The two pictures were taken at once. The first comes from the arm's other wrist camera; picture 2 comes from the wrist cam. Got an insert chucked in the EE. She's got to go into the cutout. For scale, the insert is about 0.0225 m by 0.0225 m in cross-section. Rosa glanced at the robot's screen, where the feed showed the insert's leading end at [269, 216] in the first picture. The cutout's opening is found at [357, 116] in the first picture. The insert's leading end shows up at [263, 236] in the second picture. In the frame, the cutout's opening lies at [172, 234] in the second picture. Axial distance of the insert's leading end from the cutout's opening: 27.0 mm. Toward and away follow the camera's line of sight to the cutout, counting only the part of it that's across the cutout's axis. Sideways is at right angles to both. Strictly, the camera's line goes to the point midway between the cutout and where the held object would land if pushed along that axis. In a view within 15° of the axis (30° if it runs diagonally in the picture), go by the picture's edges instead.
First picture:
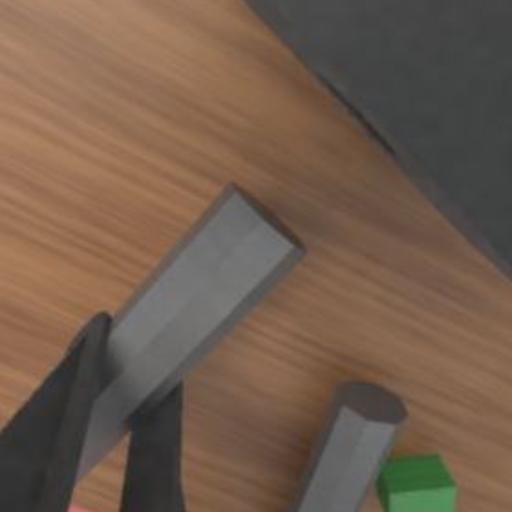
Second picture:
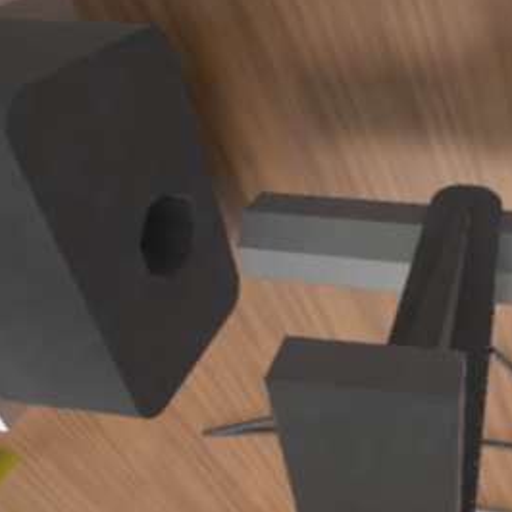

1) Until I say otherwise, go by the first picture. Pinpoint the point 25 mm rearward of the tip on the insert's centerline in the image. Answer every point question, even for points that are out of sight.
[197, 293]
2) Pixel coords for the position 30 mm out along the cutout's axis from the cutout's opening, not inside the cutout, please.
[252, 218]
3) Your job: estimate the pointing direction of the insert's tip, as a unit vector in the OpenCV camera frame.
[0.62, -0.68, -0.38]
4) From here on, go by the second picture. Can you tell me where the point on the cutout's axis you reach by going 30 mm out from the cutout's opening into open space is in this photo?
[276, 243]
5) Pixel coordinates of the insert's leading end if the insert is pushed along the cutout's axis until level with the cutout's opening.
[168, 227]
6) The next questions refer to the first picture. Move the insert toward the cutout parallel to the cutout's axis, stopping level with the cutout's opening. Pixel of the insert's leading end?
[365, 124]
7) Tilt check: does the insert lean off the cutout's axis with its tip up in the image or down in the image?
up
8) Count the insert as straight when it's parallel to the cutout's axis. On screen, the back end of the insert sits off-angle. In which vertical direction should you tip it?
Up
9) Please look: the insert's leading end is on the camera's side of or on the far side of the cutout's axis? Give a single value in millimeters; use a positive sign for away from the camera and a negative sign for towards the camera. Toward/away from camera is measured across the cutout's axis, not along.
0.5
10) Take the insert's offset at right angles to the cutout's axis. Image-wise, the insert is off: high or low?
Low
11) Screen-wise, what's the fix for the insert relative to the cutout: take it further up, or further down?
Take it further up on the screen.
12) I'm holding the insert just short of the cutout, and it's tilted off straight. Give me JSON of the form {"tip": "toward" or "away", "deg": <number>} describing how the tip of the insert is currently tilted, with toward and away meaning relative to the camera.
{"tip": "away", "deg": 2}
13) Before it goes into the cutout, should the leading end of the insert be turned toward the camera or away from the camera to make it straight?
toward
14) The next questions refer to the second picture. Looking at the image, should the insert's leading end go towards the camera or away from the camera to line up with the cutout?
away
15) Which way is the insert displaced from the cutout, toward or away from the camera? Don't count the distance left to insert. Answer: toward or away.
toward
